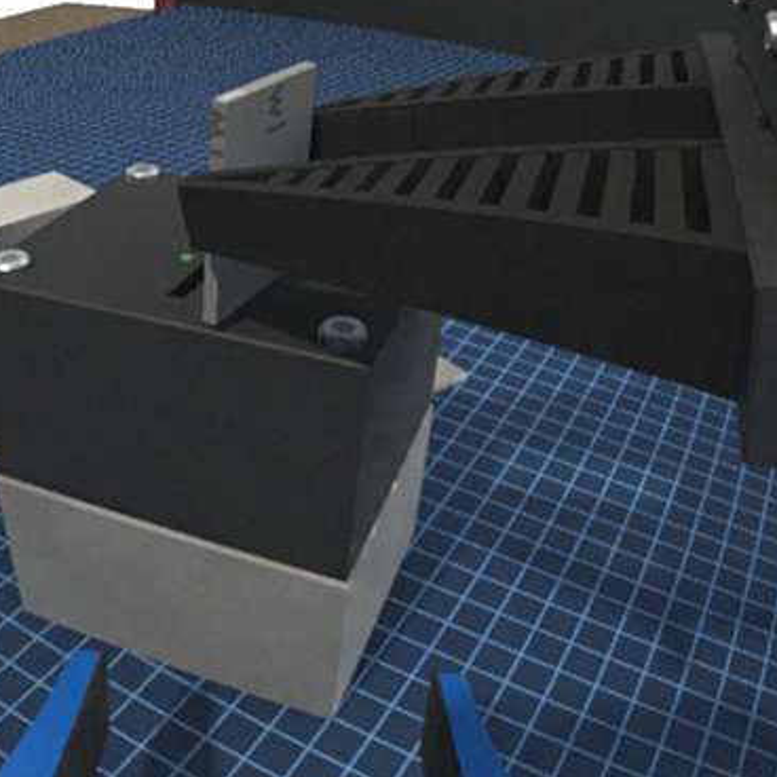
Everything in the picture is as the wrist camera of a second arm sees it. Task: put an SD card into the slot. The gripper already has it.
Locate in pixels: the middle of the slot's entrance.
(210,263)
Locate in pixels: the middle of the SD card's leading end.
(253,289)
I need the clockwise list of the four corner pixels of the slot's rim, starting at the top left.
(166,295), (234,233), (249,236), (184,298)
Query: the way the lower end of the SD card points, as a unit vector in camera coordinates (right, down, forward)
[-0.06, 0.80, 0.59]
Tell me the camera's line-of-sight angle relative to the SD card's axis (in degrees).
61
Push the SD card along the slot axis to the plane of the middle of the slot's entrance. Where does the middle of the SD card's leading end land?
(253,300)
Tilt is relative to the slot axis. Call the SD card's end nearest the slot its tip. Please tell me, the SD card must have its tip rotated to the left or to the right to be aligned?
To the right.
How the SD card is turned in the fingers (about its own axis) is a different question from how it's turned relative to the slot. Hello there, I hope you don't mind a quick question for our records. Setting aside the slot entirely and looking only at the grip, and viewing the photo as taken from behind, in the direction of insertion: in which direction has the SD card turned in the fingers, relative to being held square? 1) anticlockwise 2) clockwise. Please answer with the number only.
2
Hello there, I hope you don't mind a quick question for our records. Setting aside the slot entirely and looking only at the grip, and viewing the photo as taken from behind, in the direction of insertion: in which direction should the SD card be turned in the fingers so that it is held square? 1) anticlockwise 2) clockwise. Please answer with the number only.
1
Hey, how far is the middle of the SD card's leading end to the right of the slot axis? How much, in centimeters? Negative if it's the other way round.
+0.65
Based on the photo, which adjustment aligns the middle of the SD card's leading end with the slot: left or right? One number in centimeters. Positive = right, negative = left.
-0.65
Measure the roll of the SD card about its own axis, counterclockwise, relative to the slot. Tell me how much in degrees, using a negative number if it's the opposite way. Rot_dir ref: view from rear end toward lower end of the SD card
-8
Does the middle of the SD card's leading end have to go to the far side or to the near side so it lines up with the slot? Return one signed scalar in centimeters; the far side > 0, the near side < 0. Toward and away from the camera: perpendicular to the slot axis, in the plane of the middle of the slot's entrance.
+1.24
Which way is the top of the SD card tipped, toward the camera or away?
toward
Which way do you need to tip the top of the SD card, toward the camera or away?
away
